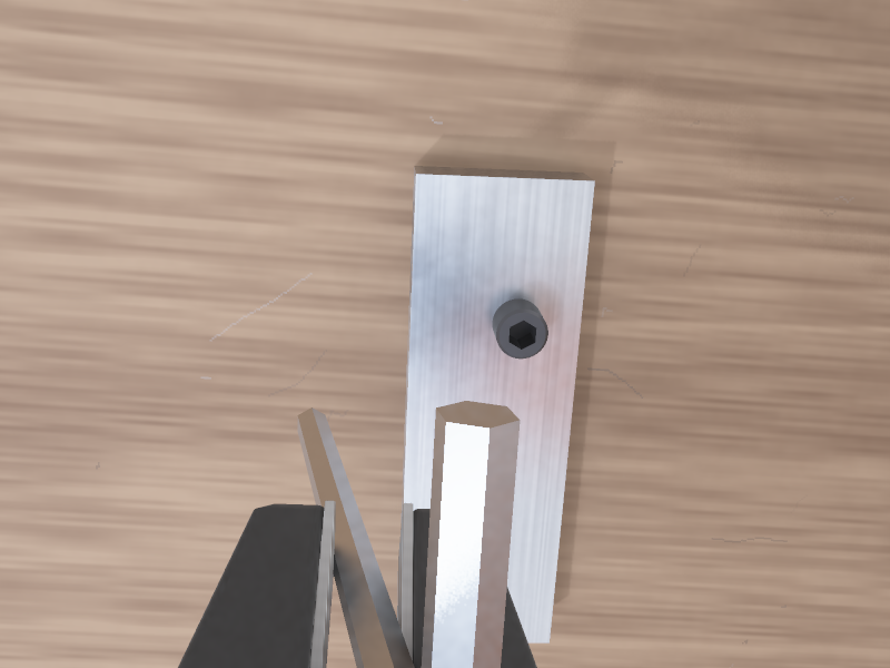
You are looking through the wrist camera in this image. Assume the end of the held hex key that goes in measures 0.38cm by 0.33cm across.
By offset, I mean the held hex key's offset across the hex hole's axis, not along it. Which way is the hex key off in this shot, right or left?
It's off to the left.
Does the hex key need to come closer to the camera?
Yes.
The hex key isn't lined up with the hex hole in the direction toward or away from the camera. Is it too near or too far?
Too far
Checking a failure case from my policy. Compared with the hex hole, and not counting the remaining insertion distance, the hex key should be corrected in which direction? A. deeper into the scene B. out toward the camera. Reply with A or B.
B
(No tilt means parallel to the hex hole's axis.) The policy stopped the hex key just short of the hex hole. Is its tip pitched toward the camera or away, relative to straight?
Its tip is pitched away from the camera.
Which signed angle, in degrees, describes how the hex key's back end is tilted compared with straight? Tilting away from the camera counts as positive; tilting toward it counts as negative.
-2.9°
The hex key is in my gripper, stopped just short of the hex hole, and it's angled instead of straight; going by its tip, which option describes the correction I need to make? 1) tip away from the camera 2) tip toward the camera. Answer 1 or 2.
2
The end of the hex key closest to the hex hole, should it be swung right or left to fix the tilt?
It should be swung right.
